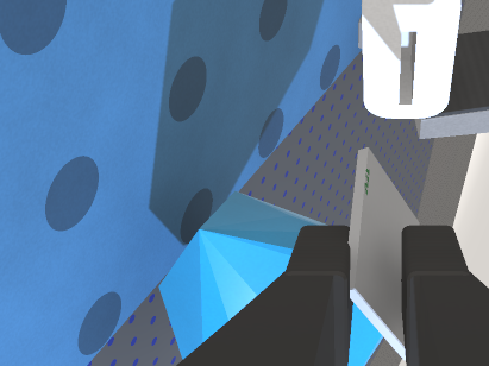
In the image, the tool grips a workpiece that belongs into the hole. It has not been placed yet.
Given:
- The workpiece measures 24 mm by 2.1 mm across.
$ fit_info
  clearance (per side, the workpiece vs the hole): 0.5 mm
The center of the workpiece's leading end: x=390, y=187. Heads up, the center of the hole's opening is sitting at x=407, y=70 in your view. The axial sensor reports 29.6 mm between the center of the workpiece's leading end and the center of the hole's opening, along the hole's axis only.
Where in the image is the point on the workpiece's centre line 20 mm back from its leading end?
x=384, y=270
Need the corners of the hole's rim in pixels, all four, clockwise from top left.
x=401, y=31, x=416, y=31, x=412, y=104, x=398, y=104
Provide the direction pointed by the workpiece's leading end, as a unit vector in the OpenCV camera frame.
[0.06, -0.77, 0.63]
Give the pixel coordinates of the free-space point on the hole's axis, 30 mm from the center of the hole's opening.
x=409, y=192
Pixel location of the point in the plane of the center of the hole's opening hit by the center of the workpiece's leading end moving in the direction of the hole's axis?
x=389, y=67
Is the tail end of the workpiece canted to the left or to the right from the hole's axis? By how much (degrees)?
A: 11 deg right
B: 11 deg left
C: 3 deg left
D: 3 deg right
C
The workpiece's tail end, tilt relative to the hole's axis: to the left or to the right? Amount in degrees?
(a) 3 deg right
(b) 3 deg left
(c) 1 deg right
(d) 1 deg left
b
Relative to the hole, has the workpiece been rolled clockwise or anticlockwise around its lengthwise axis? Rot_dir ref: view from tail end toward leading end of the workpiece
Anticlockwise
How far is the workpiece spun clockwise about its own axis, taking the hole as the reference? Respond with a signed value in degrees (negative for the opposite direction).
-26
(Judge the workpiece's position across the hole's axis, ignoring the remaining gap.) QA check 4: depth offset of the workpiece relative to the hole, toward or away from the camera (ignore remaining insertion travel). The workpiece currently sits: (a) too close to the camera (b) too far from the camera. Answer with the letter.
a
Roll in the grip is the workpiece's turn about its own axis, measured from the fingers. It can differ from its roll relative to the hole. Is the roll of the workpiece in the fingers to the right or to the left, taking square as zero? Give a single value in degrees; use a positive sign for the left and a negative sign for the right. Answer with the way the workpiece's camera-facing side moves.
26
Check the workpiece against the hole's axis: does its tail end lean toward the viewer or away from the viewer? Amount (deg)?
Toward, 12 deg
